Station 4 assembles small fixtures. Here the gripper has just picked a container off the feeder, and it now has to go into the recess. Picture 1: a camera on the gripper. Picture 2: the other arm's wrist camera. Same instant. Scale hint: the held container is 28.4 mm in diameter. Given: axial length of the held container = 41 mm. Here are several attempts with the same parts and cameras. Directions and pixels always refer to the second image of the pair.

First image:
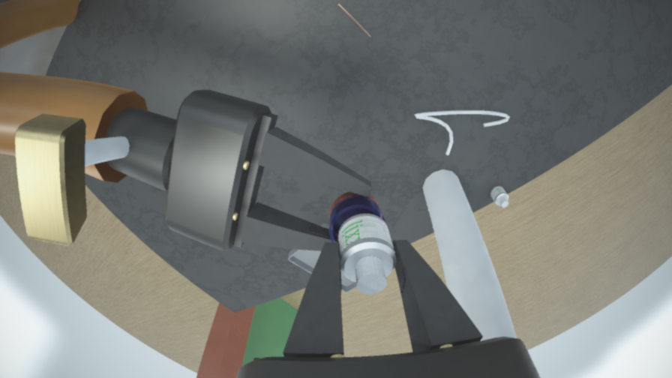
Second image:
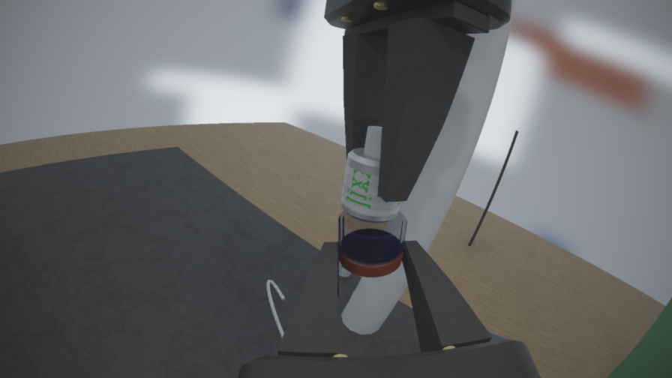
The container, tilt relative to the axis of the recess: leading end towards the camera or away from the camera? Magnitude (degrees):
towards, 4.2 deg

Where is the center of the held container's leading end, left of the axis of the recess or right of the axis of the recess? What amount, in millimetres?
left, 2.2 mm
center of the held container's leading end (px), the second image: (368, 211)

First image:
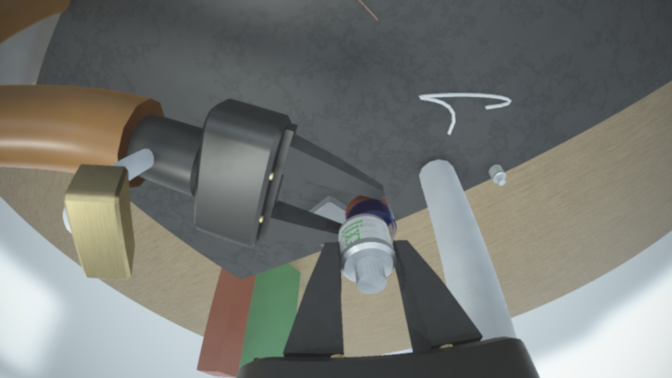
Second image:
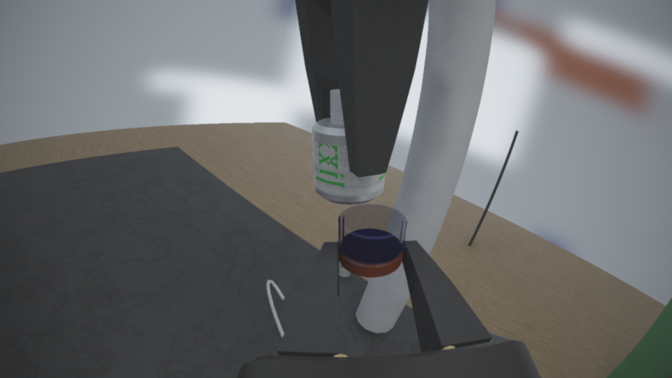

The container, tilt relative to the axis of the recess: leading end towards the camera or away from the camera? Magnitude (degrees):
0.0 deg

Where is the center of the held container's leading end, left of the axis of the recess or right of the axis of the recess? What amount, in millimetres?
left, 11.1 mm
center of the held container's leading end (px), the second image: (349, 190)

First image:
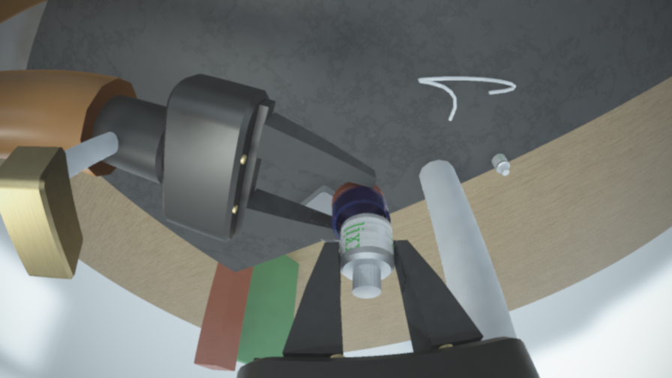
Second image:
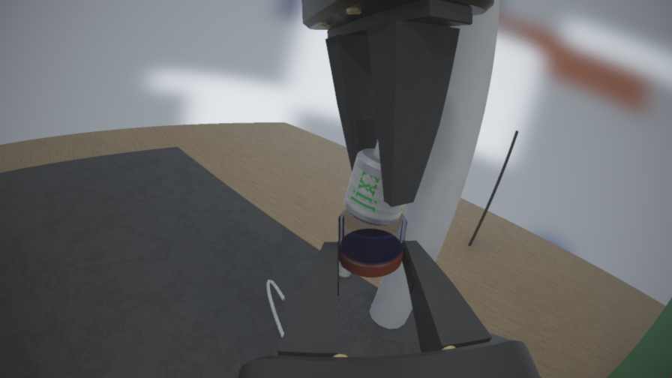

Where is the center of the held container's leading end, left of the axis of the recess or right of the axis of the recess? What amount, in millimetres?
left, 1.2 mm
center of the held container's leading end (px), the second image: (370, 211)

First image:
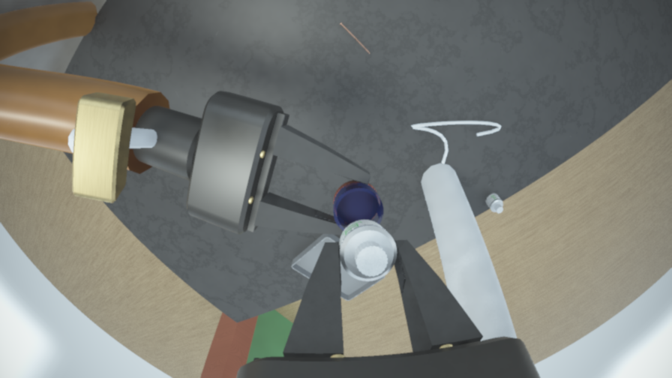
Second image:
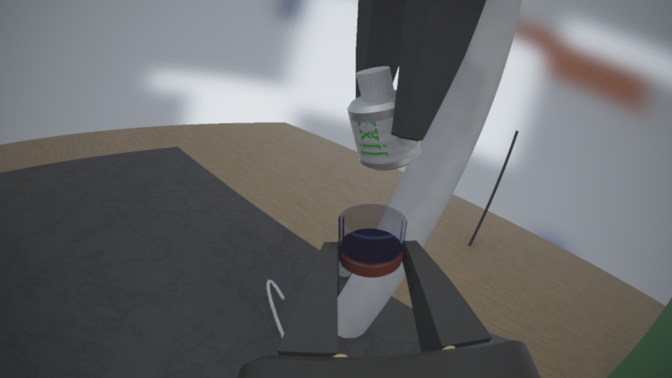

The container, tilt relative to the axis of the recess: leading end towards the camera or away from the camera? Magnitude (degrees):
away, 7.8 deg

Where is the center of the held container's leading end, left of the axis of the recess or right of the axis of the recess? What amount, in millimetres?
right, 6.7 mm
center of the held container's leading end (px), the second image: (390, 157)

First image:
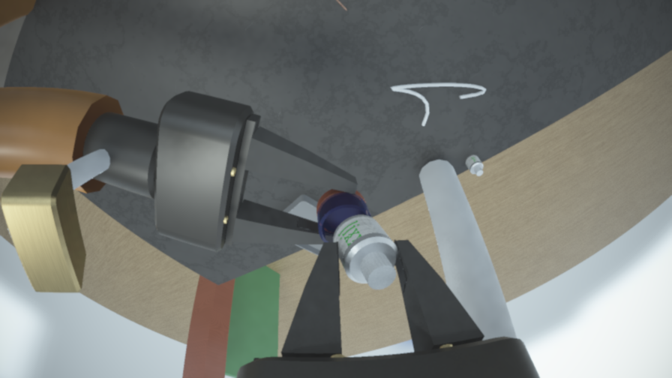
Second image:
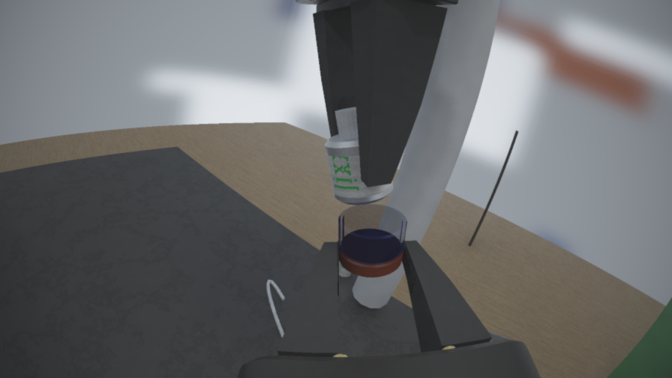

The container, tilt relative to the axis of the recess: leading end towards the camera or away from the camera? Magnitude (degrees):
towards, 2.9 deg

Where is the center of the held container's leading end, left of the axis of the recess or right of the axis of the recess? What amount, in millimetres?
left, 4.9 mm
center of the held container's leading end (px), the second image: (363, 194)

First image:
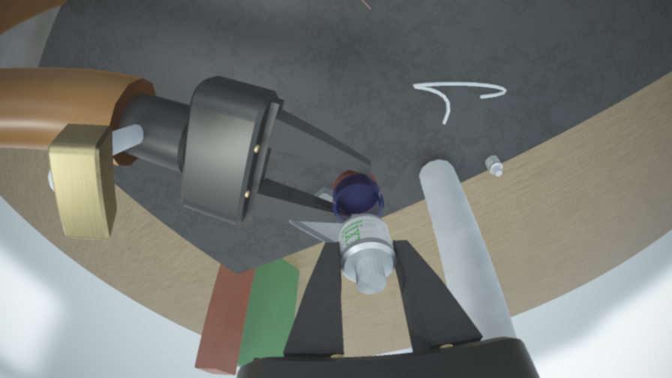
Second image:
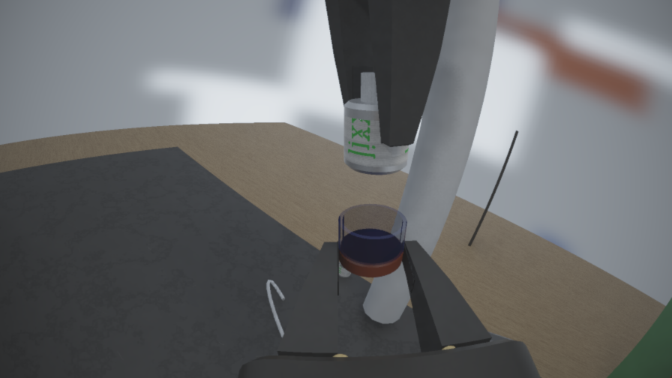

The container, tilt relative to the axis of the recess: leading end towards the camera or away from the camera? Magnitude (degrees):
0.0 deg

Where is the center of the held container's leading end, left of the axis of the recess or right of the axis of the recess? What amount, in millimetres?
0.0 mm
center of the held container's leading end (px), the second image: (375, 164)
